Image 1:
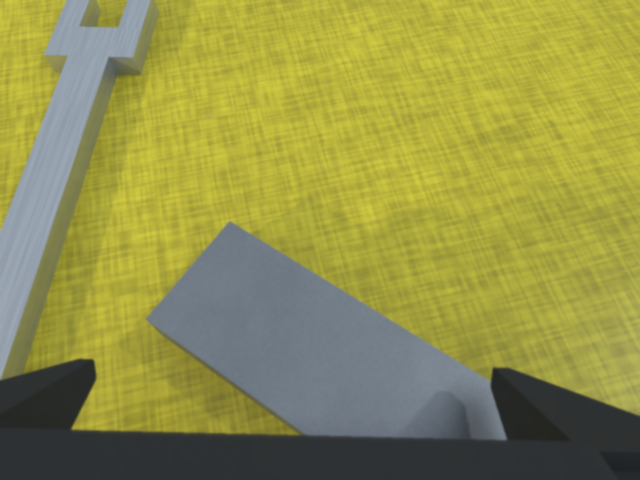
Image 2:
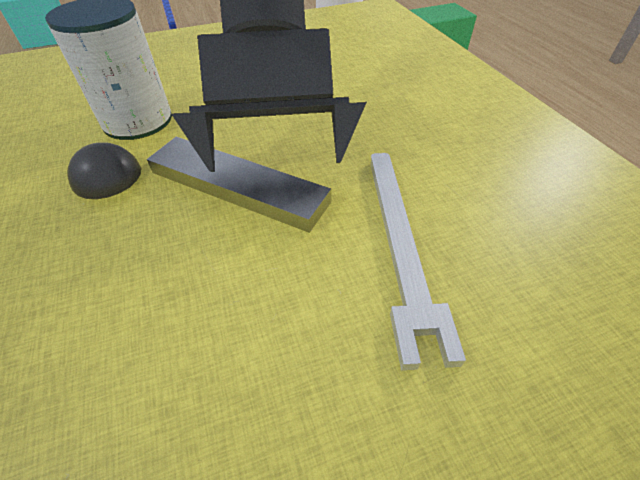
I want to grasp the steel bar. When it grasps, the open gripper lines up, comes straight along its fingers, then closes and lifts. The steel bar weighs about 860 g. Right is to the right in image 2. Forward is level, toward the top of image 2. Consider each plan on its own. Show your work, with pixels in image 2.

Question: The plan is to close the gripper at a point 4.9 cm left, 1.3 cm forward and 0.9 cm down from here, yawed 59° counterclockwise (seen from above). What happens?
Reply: Open fingertips: (185, 203) and (254, 136)
Their height above the table: 1.9 cm
Way in: the body of the gripper hits the can at (98, 24).
Answer: The body of the gripper hits the can on the way in.

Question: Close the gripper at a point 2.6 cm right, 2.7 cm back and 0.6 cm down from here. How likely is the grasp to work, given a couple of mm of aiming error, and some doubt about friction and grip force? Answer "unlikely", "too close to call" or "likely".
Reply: Open fingertips: (241, 198) and (368, 189)
Their height above the table: 2.2 cm
Way in: clear.
Between the pads: nothing. They close 0.5 cm short of it.
Answer: unlikely
